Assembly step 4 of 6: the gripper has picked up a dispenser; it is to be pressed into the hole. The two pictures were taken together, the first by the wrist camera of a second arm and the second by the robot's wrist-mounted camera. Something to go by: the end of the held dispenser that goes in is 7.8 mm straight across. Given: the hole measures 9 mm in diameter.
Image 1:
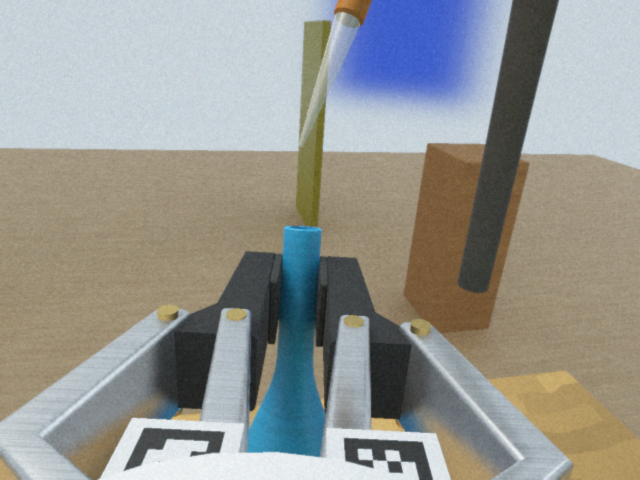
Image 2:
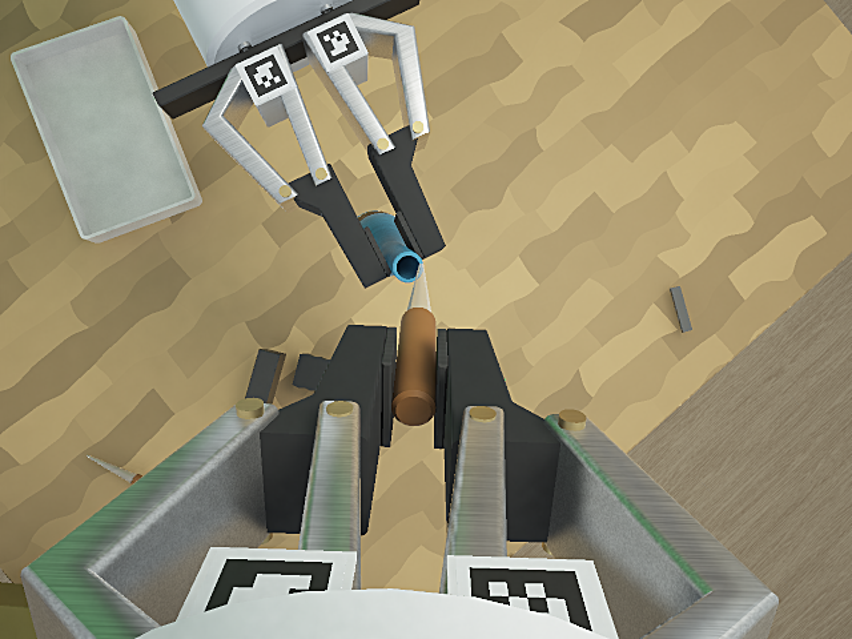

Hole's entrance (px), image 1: (303, 227)
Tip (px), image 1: (300, 146)
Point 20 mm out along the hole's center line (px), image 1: (306, 162)
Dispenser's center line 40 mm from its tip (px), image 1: (347, 21)
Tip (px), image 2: (421, 265)
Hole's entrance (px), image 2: (408, 267)
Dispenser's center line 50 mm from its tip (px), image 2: (417, 337)
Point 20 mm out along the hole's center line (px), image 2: (418, 275)
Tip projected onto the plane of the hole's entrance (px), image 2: (409, 256)
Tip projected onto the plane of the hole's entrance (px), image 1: (296, 228)
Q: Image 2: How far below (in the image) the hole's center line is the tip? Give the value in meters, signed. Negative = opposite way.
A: -0.0041
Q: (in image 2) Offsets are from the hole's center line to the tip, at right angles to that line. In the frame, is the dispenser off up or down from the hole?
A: up
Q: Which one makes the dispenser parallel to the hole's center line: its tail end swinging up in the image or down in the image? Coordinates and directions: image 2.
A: Up
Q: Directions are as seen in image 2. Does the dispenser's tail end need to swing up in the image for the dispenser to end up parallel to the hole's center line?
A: Yes
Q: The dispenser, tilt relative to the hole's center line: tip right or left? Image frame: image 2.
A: Right
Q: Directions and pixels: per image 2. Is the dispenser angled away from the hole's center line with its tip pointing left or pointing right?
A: Right
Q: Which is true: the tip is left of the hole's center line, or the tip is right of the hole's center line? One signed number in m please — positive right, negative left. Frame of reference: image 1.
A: -0.0021
